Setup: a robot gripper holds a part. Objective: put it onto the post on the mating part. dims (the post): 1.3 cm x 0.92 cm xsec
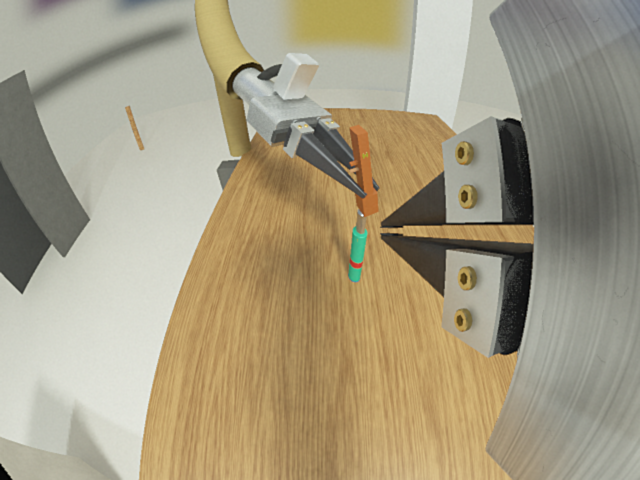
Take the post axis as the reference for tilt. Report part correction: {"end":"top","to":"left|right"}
{"end":"top","to":"right"}
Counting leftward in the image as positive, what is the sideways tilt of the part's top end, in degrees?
9°
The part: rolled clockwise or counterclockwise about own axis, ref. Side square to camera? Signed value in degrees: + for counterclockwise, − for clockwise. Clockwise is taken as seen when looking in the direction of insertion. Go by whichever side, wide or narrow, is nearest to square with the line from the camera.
21
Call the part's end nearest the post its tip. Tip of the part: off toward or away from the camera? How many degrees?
Away, 7°
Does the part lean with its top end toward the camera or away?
toward
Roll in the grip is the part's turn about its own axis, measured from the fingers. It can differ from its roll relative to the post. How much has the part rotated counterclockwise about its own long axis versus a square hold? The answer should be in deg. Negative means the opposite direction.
-30
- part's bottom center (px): (367,208)
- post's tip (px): (362,210)
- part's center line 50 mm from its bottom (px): (363,168)
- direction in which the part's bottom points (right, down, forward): [0.18, 0.63, 0.75]
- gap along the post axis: 5 mm
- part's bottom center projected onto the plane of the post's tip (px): (366,212)
